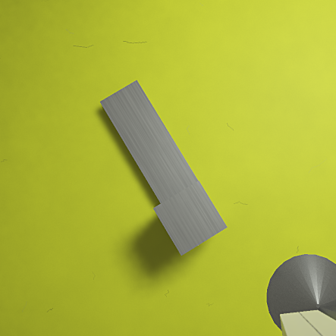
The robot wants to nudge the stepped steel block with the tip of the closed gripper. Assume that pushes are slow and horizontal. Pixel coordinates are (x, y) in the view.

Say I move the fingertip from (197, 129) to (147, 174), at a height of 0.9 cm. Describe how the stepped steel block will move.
It slides, and turns counterclockwise by about 35° (seen from above).
